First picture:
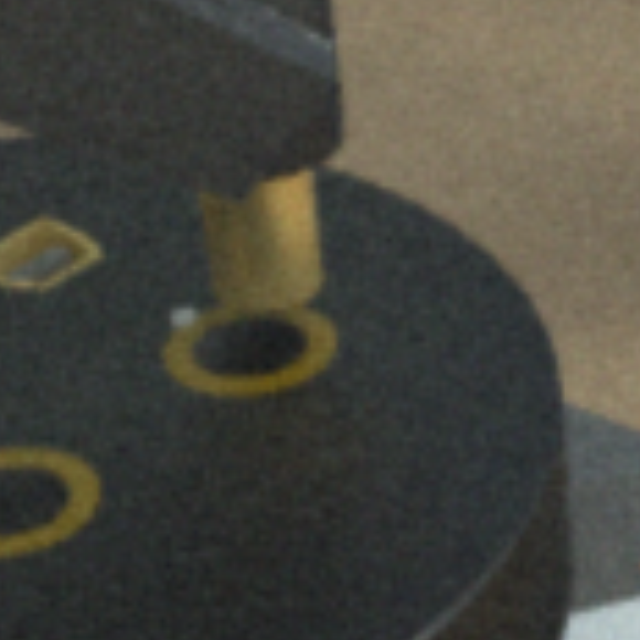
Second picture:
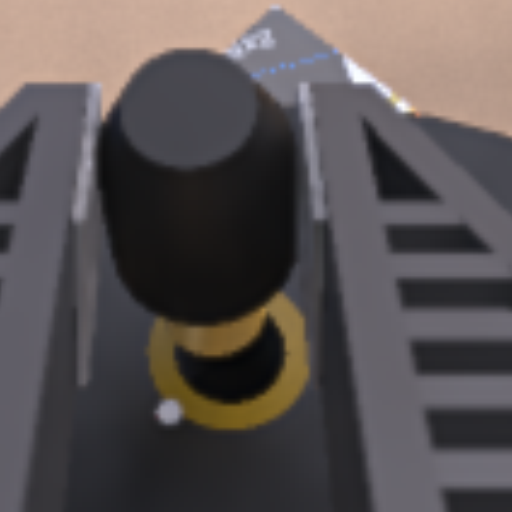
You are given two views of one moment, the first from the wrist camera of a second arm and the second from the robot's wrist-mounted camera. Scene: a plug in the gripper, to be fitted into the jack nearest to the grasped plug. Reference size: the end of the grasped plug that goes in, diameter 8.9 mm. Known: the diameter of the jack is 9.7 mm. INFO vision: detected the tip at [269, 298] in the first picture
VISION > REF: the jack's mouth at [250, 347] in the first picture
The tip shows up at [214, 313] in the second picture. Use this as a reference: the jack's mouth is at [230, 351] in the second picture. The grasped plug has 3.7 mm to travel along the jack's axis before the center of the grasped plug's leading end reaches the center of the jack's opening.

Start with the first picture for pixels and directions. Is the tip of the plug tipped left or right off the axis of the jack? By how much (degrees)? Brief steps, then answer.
Tip at [269, 298]
10 mm back along its center line: [256, 188]
If it were straight, that would be at [257, 191]
The difference has a component of 0.3 px left
At about 12.54 px/mm, that's 0.3 / 12.54 = 0.0 mm
Its rear end leans asin(0.0 / 10) = 0° that way
Final answer: 0°

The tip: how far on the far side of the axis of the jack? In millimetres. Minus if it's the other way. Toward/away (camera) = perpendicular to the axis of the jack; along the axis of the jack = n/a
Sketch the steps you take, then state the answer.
The first picture: tip at [269, 298], jack at [250, 347]
The second picture: tip at [214, 313], jack at [230, 351]
Let g be the gap along the axis, d the offset away from the first picture's camera, and s the offset to the right in the first picture
s ≈ 2.0 mm
In the first picture it looks 3.7 mm out along the axis: 0.85 g + 0.53 d = 3.7
In the second picture it looks -1.4 mm across the axis (right is positive): -1.0 d - 0.1 s = -1.4
Solving: g = 3.6 mm, d = 1.2 mm
Final answer: 1.2

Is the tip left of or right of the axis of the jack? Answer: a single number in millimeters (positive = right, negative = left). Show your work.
Tip at [269, 298], jack at [250, 347]
Gap along the axis ≈ 3.7 mm
Pushed straight in, it lands at [273, 336]
Its miss has a component of 24.8 px right
Scale that way ≈ 12.2 px/mm
Offset = 24.8 / 12.2 = 2.0 mm
Final answer: 2.0
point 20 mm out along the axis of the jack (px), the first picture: [224, 131]
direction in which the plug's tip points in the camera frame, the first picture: [0.12, 0.87, 0.47]
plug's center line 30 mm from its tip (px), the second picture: [192, 140]
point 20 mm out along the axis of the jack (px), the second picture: [231, 246]
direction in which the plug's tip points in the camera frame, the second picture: [0.05, 0.51, 0.86]
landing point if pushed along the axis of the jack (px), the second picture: [214, 331]
